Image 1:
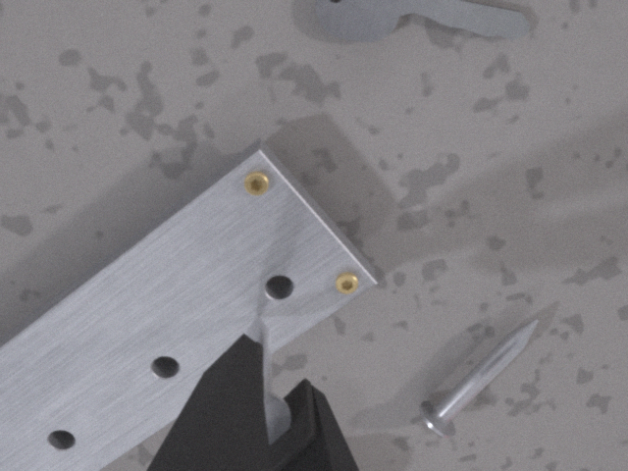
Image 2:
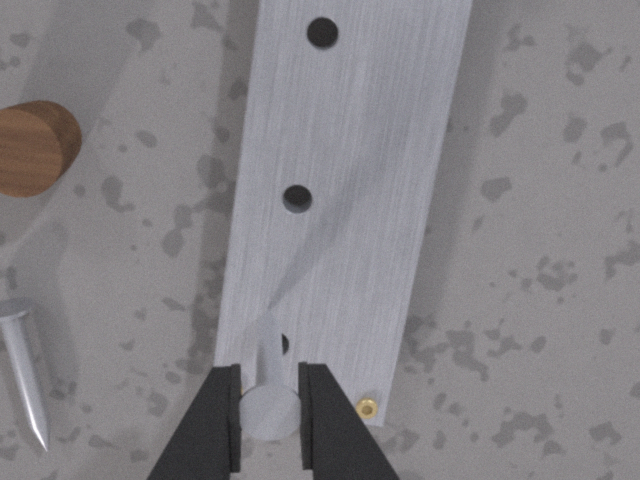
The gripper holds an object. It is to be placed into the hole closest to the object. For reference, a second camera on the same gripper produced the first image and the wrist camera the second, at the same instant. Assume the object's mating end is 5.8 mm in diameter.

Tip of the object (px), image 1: [258, 316]
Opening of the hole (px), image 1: [279, 288]
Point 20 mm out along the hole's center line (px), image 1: [281, 336]
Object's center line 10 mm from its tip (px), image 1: [258, 337]
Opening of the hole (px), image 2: [275, 345]
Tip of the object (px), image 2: [268, 309]
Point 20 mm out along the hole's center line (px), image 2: [271, 385]
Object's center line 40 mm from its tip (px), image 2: [270, 406]
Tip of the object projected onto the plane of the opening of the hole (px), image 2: [268, 309]
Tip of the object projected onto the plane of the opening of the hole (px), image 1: [258, 316]
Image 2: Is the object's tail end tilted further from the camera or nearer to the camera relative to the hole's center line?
Further
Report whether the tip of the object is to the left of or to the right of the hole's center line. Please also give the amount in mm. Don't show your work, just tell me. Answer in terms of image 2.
Left, 2 mm
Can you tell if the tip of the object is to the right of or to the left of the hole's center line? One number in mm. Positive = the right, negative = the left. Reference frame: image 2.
-2
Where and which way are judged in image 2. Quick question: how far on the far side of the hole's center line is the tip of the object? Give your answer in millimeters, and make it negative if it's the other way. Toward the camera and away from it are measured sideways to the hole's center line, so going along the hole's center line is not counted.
-9
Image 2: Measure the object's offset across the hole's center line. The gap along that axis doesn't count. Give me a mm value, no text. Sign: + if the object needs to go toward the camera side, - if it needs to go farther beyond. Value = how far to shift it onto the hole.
-9
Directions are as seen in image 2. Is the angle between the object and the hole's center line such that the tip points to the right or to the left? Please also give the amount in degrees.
Left, 3 degrees
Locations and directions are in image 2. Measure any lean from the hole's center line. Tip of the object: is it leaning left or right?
Left.
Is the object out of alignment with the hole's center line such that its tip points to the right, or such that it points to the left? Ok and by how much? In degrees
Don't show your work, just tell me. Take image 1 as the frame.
Left, 1 degree
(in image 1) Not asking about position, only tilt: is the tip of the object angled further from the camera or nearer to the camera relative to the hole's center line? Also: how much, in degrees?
Further, 5 degrees
